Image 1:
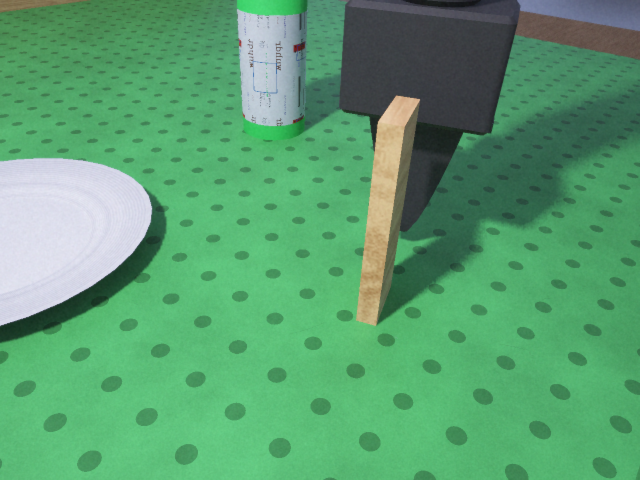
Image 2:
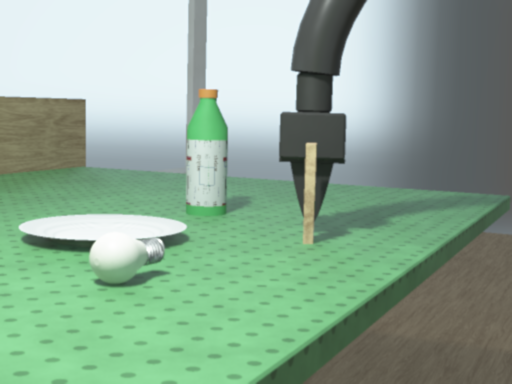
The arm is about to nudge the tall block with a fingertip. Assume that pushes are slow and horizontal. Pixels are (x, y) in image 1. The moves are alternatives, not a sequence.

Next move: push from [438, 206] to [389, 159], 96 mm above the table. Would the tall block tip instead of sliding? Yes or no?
Yes

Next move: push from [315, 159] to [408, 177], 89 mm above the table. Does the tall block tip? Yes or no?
Yes
